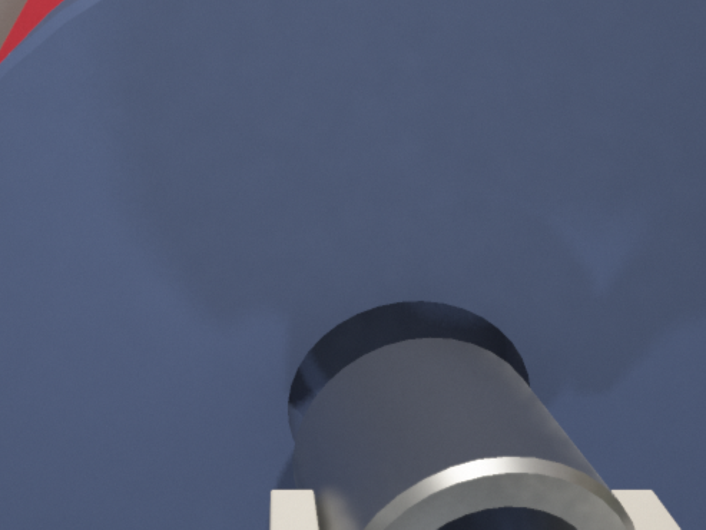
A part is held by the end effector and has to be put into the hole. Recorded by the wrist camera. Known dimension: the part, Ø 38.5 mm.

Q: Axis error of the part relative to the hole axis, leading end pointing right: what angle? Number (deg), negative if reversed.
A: -6
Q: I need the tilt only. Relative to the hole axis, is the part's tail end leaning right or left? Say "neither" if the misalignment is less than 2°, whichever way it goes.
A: right
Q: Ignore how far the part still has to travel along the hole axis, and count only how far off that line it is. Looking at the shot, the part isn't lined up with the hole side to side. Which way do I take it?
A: Right
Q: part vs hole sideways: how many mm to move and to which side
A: 0.7 mm, right
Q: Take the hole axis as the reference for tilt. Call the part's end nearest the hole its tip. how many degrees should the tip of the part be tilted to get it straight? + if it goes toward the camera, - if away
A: +2°
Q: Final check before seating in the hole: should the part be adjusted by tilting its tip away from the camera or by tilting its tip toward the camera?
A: It should be adjusted by tilting its tip 2° toward the camera.
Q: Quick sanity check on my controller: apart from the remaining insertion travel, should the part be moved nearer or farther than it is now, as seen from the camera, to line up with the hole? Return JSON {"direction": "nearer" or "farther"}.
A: {"direction": "nearer"}
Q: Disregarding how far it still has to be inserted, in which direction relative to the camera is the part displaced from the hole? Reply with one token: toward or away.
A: away
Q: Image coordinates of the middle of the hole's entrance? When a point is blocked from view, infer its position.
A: (408, 406)
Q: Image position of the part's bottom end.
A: (418, 452)
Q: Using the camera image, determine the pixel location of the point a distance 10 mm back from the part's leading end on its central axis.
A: (441, 499)
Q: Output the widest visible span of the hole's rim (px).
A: 243 px
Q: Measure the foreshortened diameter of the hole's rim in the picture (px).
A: 199 px
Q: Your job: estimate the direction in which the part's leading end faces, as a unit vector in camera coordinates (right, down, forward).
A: [-0.09, -0.24, 0.97]
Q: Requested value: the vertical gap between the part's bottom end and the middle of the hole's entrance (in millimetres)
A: 8.4 mm
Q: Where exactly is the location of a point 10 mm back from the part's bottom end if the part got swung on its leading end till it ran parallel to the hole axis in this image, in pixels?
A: (434, 504)
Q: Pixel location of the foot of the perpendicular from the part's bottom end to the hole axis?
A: (420, 444)
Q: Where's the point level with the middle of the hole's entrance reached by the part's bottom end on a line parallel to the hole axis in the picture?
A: (406, 414)
